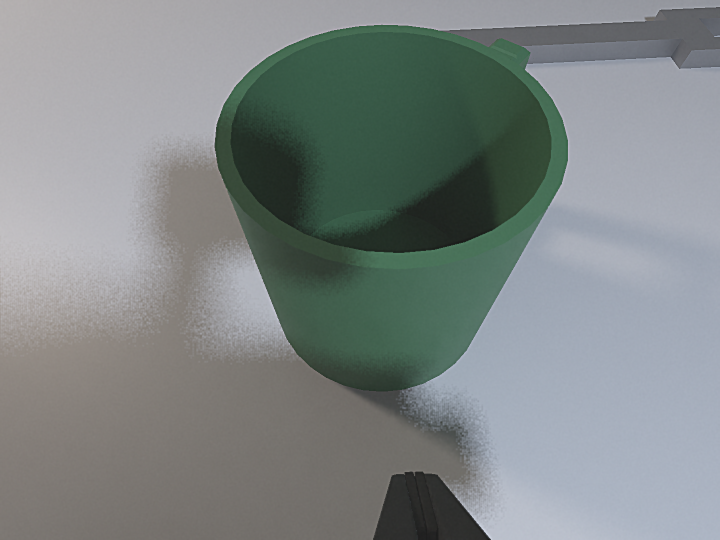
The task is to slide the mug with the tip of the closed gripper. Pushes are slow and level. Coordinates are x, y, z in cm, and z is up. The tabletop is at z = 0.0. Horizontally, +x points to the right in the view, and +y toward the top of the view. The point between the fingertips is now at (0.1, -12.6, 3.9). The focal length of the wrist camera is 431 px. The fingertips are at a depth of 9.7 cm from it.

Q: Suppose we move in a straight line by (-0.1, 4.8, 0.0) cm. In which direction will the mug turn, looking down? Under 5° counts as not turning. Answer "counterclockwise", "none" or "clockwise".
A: none
